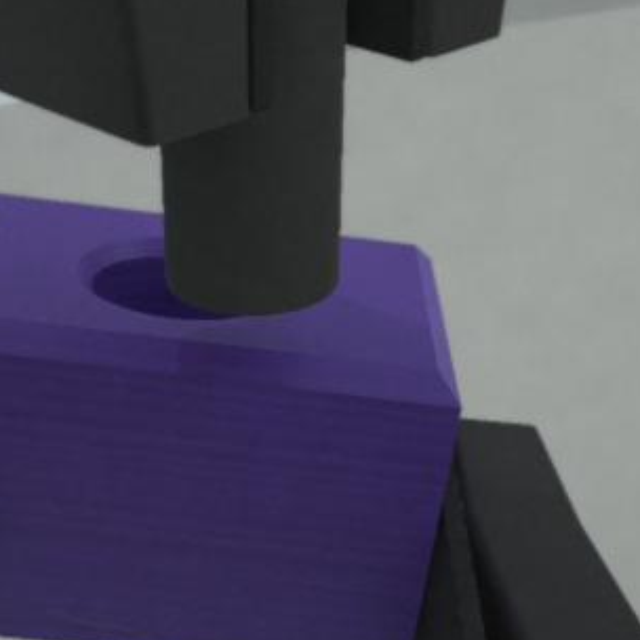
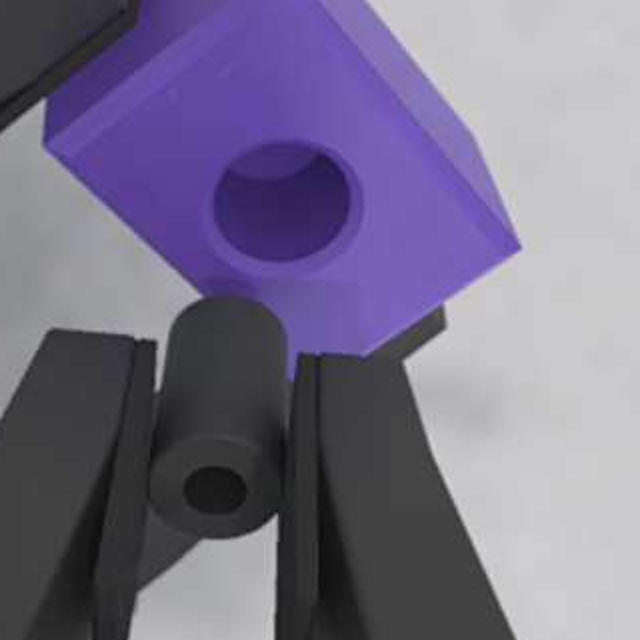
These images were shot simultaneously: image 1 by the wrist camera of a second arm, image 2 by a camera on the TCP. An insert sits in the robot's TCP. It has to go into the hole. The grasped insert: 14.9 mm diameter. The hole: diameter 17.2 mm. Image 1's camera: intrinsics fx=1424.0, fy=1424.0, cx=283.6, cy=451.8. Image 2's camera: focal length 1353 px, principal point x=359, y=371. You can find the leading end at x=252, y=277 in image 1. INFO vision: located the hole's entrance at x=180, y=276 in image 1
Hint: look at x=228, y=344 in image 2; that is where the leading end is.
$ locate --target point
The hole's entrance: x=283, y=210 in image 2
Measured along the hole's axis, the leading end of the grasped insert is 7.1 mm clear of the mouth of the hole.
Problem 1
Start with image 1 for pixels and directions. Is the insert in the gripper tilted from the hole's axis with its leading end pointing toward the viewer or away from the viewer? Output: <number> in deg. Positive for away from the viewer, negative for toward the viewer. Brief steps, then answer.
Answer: If it were straight, the insert would be seen about 68° from end-on
It's seen about 65° from end-on
Its back end leans 68 - 65 = 3° toward the viewer, so its leading end points away from the viewer
Answer: 3

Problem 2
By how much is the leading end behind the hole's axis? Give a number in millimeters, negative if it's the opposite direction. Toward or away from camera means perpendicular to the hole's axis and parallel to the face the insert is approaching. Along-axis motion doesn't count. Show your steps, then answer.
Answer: Image 1: leading end at x=252, y=277, hole at x=180, y=276
Image 2: leading end at x=228, y=344, hole at x=283, y=210
Let g be the gap along the axis, d the offset away from image 1's camera, and s the offset to the right in image 1
s ≈ 6.6 mm
In image 1 it looks 0.6 mm out along the axis: 0.92 g + 0.38 d - 0.01 s = 0.6
In image 2 it looks -9.9 mm across the axis (right is positive): 0.87 d + 0.5 s = -9.9
Solving: g = 7.0 mm, d = -15.2 mm
Answer: -15.2

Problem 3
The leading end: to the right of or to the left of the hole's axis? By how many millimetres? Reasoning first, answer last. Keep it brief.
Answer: Leading end at x=252, y=277, hole at x=180, y=276
Gap along the axis ≈ 7.1 mm
Pushed straight in, it lands at x=243, y=350
Its miss has a component of 70.6 px to the right
Scale that way ≈ 10.76 px/mm
Offset = 70.6 / 10.76 = 6.6 mm
Answer: 6.6 mm right

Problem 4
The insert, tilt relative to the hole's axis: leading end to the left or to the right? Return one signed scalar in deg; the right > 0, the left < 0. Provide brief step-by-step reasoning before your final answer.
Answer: Leading end at x=252, y=277
10 mm back along its center line: x=251, y=166
If it were straight, that would be at x=266, y=165
The difference has a component of 14.5 px to the left
At about 12.11 px/mm, that's 14.5 / 12.11 = 1.2 mm
Its back end leans asin(1.2 / 10) = 7° that way, so its leading end points to the right
Answer: 7
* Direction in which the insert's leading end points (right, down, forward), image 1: [0.00, 0.85, 0.53]
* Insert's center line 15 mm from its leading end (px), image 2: x=221, y=416
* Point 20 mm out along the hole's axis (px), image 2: x=301, y=305
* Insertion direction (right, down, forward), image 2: [-0.14, -0.62, 0.77]
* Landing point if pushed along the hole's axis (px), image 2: x=224, y=311

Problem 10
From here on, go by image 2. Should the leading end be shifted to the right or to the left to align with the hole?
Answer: Right

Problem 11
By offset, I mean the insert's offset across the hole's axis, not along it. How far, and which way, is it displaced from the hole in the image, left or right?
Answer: 9.1 mm left

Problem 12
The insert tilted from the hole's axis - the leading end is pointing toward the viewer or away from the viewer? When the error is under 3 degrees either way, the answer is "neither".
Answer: Away

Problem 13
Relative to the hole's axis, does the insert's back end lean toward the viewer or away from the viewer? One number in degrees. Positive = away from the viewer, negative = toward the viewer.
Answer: -4
